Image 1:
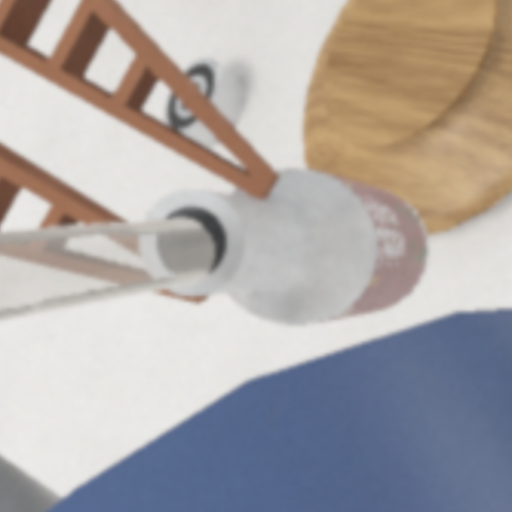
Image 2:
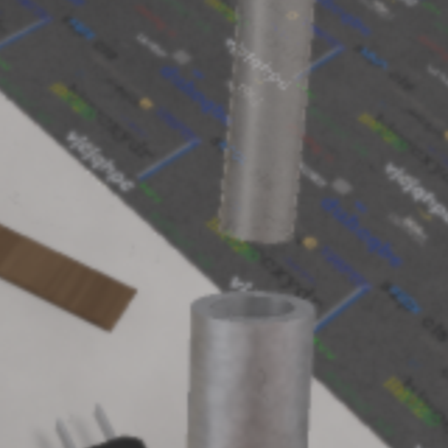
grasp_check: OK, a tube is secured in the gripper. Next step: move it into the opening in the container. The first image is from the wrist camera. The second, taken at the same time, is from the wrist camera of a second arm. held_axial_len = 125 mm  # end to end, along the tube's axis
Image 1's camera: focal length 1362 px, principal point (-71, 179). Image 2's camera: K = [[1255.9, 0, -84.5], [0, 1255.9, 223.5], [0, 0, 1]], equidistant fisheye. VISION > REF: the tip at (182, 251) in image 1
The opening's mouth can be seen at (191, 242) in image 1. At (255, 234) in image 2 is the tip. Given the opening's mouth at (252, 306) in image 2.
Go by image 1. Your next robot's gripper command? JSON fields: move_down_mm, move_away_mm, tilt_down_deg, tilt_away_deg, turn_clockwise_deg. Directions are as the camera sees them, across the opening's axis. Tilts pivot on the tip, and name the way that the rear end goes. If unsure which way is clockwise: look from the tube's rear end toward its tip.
{"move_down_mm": -1.1, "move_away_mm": 1.1, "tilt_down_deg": -3, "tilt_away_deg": -3, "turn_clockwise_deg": 0}
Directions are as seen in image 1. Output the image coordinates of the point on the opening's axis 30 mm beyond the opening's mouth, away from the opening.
(101, 238)
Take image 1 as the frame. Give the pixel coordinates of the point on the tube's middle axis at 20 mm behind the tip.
(110, 261)
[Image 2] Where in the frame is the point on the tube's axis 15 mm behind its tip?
(269, 87)
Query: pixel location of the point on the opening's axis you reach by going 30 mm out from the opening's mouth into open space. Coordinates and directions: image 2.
(256, 8)
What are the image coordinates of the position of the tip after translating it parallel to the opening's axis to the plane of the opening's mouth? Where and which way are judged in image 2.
(253, 302)
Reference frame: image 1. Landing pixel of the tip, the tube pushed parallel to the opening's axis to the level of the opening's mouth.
(200, 252)
